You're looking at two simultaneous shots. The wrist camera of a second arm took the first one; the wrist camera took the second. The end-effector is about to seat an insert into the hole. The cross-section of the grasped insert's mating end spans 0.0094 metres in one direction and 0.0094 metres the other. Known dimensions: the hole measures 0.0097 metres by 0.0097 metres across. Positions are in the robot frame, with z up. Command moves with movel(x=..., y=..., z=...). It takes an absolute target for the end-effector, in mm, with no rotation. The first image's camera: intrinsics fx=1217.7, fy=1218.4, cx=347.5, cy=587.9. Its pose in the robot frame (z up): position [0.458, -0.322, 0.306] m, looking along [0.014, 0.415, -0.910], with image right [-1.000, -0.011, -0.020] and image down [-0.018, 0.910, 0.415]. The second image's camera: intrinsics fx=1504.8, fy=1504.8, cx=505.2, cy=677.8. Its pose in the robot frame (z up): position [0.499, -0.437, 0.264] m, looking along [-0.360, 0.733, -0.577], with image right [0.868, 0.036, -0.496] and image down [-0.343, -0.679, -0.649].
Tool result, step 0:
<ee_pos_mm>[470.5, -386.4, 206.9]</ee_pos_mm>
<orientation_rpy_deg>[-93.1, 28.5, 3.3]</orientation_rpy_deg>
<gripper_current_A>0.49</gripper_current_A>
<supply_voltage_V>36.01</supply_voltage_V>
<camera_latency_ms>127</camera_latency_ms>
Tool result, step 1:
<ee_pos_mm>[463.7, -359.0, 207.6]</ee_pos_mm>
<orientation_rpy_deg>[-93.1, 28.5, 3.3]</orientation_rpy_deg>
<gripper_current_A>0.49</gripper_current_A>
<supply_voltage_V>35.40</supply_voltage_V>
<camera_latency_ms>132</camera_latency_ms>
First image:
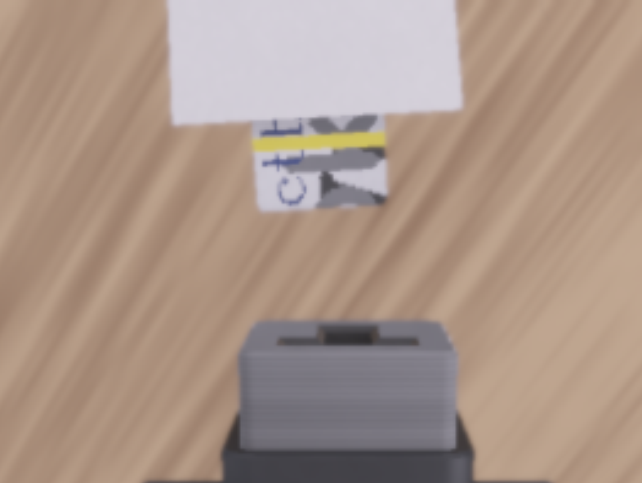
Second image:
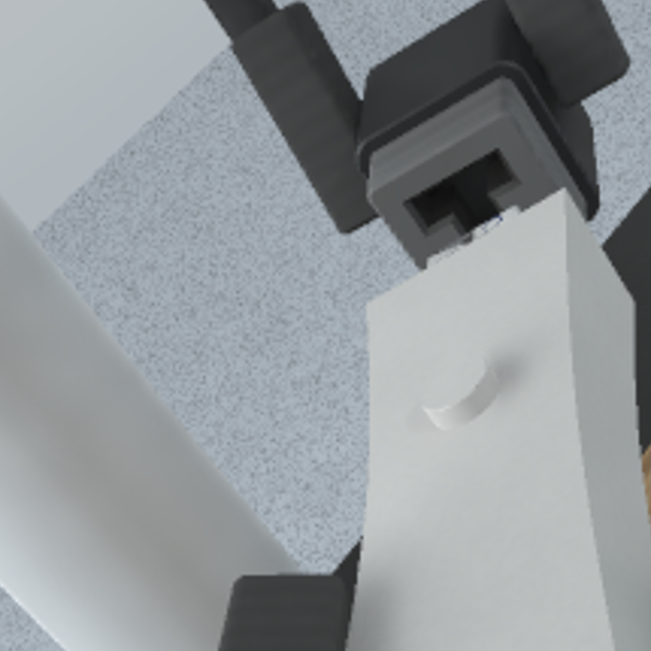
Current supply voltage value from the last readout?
35.40 V
